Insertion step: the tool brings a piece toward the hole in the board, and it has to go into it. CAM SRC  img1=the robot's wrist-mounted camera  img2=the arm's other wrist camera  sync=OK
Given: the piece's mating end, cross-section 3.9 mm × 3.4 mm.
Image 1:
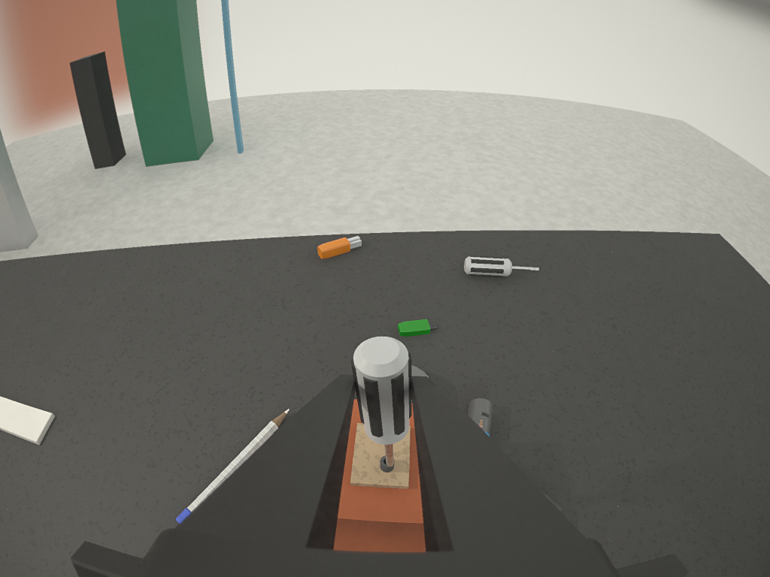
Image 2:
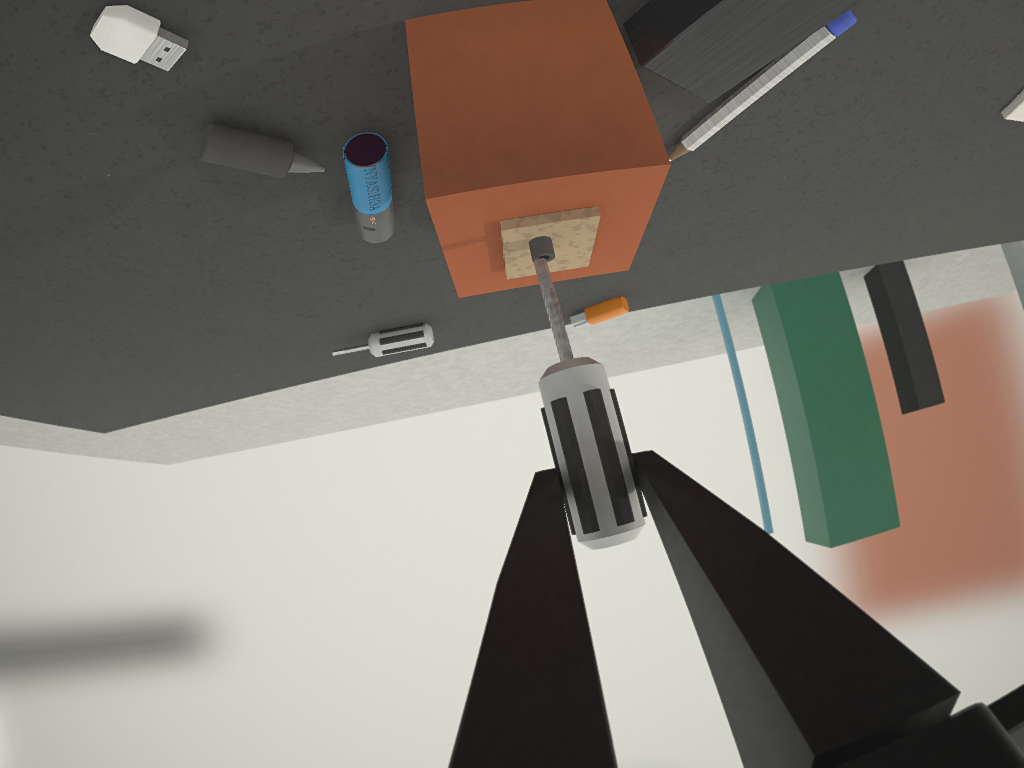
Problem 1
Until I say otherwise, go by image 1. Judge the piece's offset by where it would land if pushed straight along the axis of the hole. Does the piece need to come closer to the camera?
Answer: No.
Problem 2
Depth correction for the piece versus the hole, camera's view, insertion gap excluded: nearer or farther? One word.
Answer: farther
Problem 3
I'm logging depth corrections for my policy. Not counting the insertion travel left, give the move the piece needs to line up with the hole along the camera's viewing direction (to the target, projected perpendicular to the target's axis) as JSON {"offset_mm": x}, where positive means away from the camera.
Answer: {"offset_mm": 2.0}
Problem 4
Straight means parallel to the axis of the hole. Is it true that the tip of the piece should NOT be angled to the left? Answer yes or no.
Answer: no
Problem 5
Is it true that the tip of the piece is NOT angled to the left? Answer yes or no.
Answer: yes
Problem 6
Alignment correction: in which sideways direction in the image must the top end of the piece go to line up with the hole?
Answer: Right
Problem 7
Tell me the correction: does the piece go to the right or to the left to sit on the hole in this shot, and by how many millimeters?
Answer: To the left, 1.5 millimeters
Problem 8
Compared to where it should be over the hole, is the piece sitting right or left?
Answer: right
